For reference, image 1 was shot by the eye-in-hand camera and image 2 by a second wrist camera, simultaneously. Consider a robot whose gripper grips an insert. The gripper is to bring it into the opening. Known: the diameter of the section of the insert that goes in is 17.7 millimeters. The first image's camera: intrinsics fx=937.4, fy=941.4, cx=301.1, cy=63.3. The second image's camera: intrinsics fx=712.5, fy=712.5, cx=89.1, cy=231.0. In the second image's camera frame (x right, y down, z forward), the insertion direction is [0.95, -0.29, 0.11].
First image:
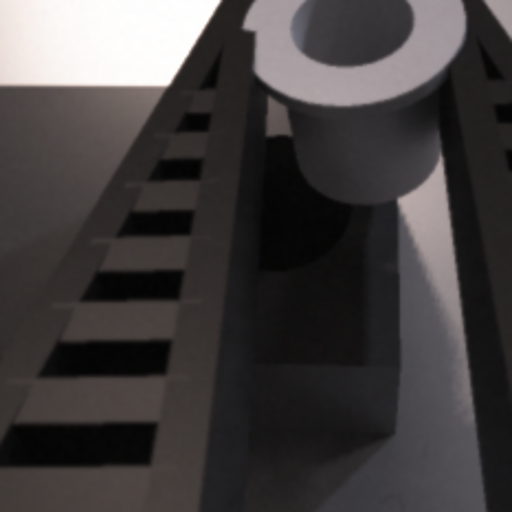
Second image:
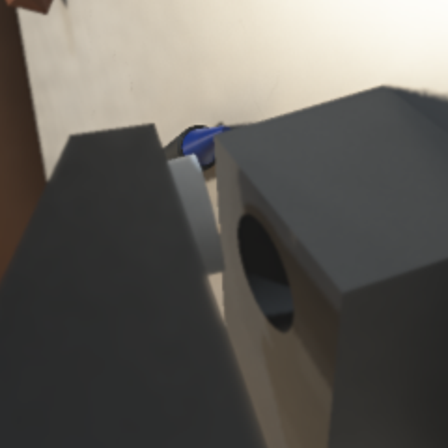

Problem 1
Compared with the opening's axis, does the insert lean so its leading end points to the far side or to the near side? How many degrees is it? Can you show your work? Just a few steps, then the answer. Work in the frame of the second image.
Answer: If it were straight, the insert would be seen about 74° from end-on
It's seen about 85° from end-on
Its rear end leans 85 - 74 = 11° to the far side, so its leading end points to the near side
Final answer: 11° to the near side
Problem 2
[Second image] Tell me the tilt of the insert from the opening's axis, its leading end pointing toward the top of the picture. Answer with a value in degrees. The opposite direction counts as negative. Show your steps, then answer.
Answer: Leading end at (208, 213)
10 mm back along its center line: (141, 230)
If it were straight, that would be at (143, 233)
The difference has a component of 4.2 px toward the top of the picture
At about 6.84 px/mm, that's 4.2 / 6.84 = 0.6 mm
Its rear end leans asin(0.6 / 10) = 3° that way, so its leading end points toward the bottom of the picture
Final answer: -3
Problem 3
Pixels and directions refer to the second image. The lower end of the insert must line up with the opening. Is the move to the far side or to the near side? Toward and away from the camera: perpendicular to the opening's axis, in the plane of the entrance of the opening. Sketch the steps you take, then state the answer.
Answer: The second image: leading end at (208, 213), opening at (263, 273)
The first image: leading end at (368, 145), opening at (277, 200)
Let g be the gap along the axis, d the offset away from the second image's camera, and s the offset downward in the second image
s ≈ -11.0 mm
In the second image it looks 4.6 mm out along the axis: 0.95 g + 0.31 d + 0.02 s = 4.6
In the first image it looks 4.5 mm out along the axis: 0.46 g + 0.75 d - 0.47 s = 4.5
Solving: g = 6.7 mm, d = -5.0 mm
Final answer: Far side
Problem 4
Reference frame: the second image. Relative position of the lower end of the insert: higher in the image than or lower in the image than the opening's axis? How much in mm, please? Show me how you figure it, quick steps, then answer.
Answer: Leading end at (208, 213), opening at (263, 273)
Gap along the axis ≈ 6.7 mm
Pushed straight in, it lands at (250, 199)
Its miss has a component of 73.7 px toward the top of the picture
Scale that way ≈ 6.69 px/mm
Offset = 73.7 / 6.69 = 11.0 mm
Final answer: 11.0 mm higher
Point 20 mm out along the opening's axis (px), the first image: (262, 115)
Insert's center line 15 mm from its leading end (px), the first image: (356, 57)
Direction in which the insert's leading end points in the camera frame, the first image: [0.14, 0.71, 0.69]
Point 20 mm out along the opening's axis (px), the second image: (140, 312)
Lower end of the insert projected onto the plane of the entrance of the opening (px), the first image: (368, 172)
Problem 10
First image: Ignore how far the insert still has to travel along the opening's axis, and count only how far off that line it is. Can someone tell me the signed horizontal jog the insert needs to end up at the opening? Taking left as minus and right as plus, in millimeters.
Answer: -11.8 mm
